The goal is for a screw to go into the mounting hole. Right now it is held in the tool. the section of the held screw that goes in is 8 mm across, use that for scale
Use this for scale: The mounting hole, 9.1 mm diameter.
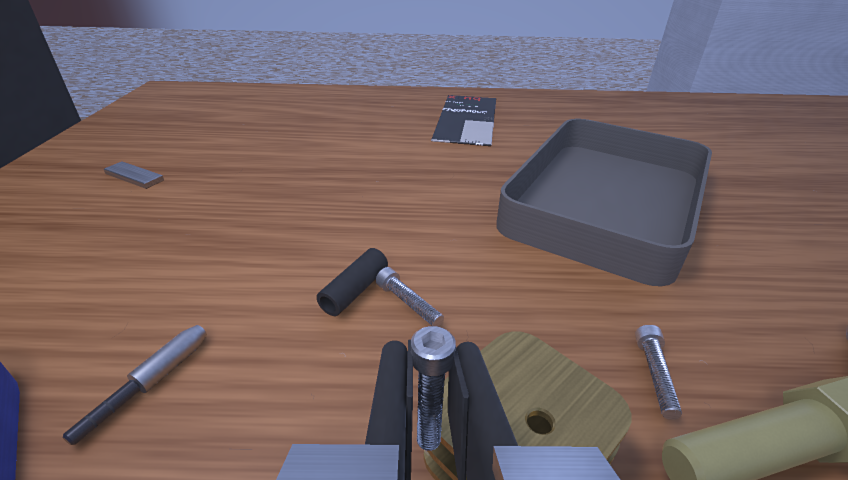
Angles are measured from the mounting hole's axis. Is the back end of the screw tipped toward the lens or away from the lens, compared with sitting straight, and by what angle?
Away from the lens, 2°

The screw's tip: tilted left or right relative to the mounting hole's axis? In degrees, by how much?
0 deg

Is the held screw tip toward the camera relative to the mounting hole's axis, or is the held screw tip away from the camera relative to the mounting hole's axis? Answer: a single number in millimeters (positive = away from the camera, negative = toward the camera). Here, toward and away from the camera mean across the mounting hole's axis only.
-18.8

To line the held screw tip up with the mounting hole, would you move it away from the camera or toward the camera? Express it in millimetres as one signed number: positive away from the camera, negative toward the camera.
18.8

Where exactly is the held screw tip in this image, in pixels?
(428, 440)

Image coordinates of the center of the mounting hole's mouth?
(540, 420)

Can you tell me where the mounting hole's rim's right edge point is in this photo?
(553, 424)

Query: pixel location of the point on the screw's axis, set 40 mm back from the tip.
(432, 357)

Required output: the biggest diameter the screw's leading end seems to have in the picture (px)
23 px

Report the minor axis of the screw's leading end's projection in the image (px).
21 px

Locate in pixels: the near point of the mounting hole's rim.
(539, 432)

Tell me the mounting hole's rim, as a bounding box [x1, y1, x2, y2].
[527, 409, 553, 432]

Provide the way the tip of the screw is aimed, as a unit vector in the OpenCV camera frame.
[-0.02, 0.83, 0.55]

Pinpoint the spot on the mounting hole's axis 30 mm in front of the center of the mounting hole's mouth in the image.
(556, 365)

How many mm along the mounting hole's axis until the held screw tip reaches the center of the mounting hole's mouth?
1.9 mm

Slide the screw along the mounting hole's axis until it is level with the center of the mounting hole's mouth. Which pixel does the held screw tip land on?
(428, 443)
